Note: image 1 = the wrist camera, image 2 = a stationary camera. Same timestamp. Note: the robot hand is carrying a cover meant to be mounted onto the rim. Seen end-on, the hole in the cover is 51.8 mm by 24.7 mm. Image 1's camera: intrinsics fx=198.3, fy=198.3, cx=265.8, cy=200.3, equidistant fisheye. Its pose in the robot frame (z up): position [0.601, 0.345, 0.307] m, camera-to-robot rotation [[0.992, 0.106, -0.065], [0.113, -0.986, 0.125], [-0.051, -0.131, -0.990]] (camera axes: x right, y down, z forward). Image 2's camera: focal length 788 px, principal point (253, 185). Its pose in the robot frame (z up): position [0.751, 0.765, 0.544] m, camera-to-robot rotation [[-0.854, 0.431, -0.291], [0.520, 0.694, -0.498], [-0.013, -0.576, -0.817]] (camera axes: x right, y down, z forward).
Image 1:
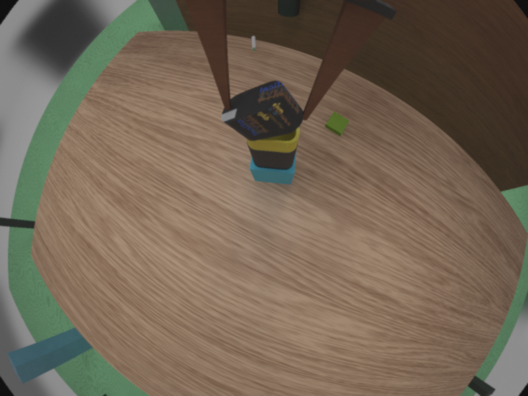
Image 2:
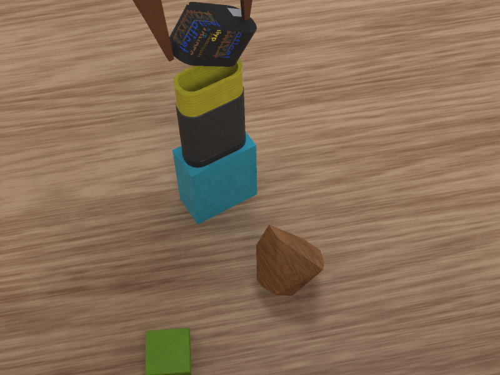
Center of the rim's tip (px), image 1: (271, 129)
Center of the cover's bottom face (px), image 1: (272, 123)
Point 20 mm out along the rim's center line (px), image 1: (270, 118)
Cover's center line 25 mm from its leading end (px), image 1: (253, 105)
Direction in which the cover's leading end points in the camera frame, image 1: [0.55, 0.24, 0.80]
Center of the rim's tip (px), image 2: (208, 73)
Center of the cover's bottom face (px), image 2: (202, 52)
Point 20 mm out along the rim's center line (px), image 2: (206, 52)
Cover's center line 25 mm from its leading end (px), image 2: (219, 23)
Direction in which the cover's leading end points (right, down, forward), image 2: [-0.47, 0.66, 0.58]
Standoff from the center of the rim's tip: 17.7 mm
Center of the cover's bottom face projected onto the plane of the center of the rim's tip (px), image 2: (203, 71)
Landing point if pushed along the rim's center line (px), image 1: (272, 133)

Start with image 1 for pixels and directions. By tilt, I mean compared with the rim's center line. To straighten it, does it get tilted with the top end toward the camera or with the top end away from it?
Top toward

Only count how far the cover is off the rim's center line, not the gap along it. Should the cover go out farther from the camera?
Yes

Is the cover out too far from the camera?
No

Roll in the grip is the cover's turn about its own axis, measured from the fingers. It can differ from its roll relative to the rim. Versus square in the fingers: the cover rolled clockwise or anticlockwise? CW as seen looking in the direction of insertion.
Clockwise

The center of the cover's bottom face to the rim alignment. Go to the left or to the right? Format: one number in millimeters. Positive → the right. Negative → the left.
-0.9

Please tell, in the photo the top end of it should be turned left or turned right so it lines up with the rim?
right

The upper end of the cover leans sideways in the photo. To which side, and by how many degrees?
Left, 30°
